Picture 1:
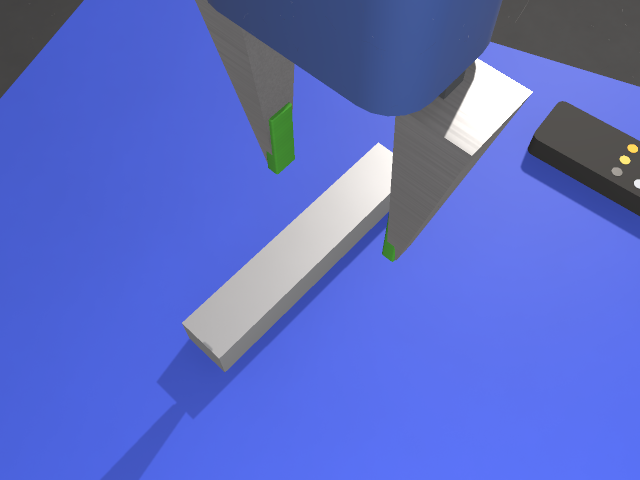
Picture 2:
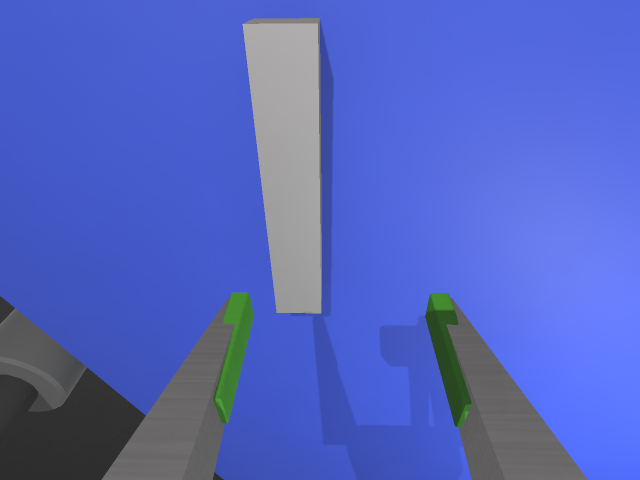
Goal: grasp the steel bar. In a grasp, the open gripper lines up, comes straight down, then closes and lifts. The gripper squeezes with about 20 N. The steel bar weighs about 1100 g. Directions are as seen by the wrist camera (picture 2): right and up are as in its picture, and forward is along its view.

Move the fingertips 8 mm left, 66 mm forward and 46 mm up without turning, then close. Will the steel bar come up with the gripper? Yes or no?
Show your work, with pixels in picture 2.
Open fingertips: [259, 205] and [378, 204]
Their height above the table: 18 mm
Way in: clear.
The fingers overlap it by 7 mm from their tips.
Width at the pads: 31 mm
Once gripped, the pads press on it head-on.
Weight: about 1100 g
Center of mass: [294, 194], 4 mm horizontally from the middle of where it's gripped
The pads can hold that.
Answer: Yes
